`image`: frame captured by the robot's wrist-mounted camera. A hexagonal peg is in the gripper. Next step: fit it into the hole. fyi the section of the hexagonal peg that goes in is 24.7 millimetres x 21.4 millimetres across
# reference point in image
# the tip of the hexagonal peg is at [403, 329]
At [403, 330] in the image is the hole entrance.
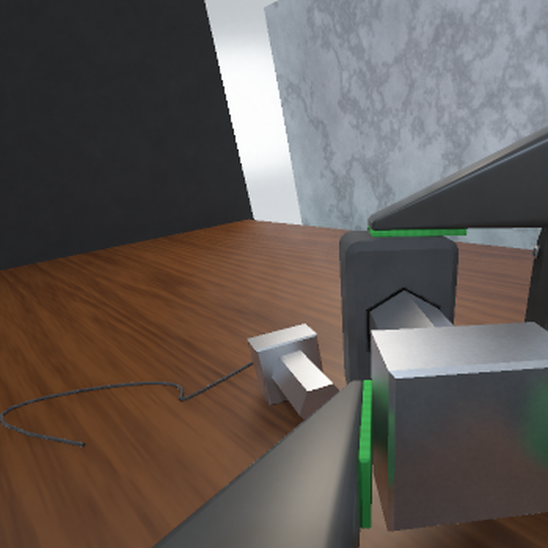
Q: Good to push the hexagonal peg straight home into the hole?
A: Yes. It's lined up and straight, so slide it straight in.
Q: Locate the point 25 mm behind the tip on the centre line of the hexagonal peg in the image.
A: [422, 359]
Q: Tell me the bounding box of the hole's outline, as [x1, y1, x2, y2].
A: [366, 290, 439, 366]
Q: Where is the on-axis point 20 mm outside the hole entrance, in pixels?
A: [418, 353]
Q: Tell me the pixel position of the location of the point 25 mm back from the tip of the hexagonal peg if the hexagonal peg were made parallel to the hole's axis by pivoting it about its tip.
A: [423, 359]
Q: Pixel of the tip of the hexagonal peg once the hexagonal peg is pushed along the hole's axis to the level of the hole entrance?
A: [403, 328]
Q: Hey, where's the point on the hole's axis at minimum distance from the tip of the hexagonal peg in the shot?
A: [403, 330]
